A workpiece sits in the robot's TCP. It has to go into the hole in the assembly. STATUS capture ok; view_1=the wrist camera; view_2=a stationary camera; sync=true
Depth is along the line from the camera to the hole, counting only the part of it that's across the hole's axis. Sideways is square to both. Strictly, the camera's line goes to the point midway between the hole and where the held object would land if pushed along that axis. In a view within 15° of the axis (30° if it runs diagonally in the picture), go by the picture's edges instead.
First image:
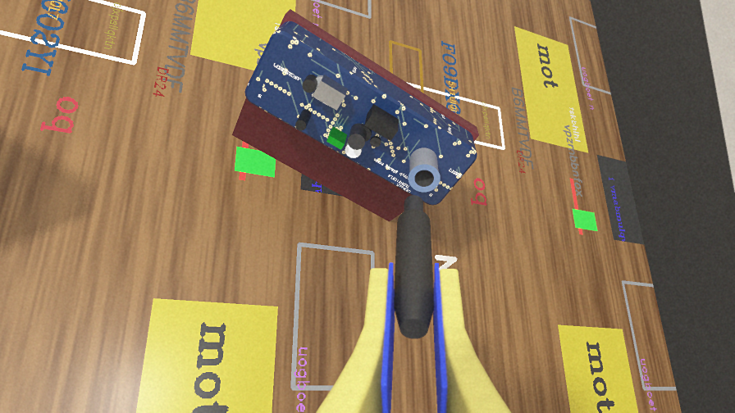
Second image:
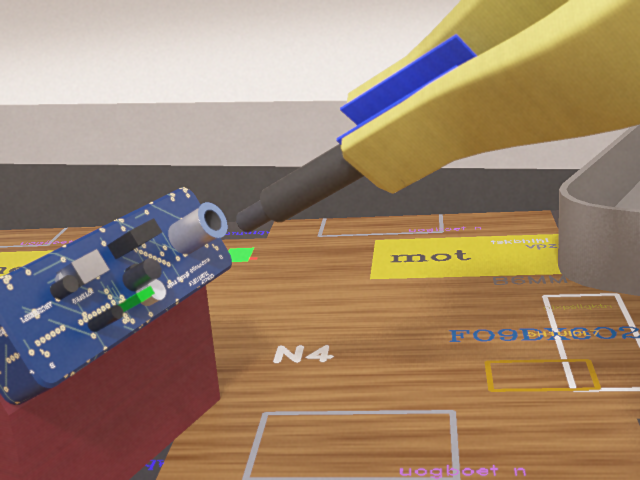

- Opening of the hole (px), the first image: (424, 178)
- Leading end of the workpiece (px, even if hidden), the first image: (413, 201)
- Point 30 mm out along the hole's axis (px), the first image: (426, 236)
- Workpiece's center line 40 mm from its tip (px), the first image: (413, 296)
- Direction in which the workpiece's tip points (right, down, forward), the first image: [0.08, -0.54, 0.84]
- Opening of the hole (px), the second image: (212, 220)
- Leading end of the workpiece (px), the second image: (242, 223)
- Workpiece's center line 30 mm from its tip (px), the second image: (332, 170)
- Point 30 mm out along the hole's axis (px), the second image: (298, 168)
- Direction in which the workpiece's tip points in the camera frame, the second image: [-0.73, 0.39, 0.56]
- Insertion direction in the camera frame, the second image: [-0.73, 0.39, 0.56]
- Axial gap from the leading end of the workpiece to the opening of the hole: 8 mm
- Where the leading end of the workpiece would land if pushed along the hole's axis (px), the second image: (220, 236)
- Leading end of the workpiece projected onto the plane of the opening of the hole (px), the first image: (413, 187)

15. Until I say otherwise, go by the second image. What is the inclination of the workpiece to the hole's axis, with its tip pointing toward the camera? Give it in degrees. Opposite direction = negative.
0
